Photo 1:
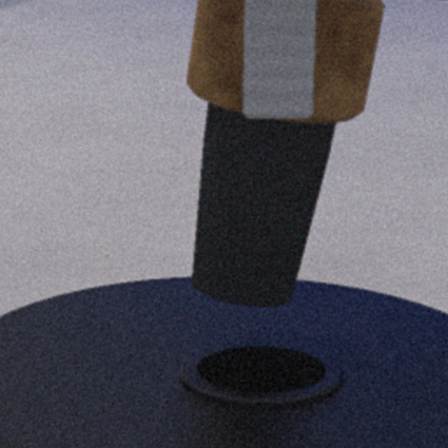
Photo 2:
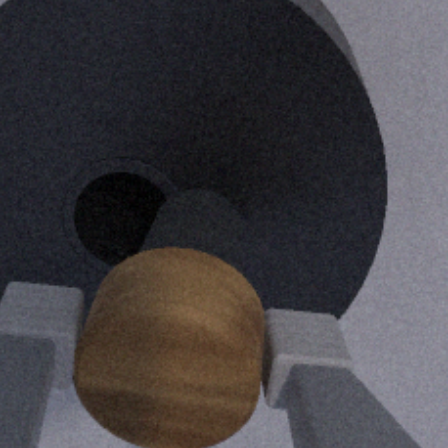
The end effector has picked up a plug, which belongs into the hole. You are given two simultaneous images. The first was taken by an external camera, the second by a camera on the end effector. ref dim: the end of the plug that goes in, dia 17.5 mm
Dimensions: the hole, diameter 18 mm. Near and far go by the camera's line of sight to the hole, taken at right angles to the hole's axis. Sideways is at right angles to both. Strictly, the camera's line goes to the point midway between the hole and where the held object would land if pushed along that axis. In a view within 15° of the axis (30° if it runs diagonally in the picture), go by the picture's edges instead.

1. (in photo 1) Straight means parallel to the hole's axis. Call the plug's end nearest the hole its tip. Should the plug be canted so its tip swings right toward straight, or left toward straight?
Right

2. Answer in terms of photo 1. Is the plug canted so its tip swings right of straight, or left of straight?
Left

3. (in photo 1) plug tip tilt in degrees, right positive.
-8.0

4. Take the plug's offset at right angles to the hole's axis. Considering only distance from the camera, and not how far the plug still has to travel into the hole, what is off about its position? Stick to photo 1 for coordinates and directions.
It is too far from the camera

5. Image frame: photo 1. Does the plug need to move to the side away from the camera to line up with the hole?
No

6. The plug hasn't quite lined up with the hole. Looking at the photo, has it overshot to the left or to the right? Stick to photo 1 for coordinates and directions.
It has overshot to the left.

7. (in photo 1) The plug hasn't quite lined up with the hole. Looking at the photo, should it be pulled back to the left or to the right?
It should be pulled back to the right.
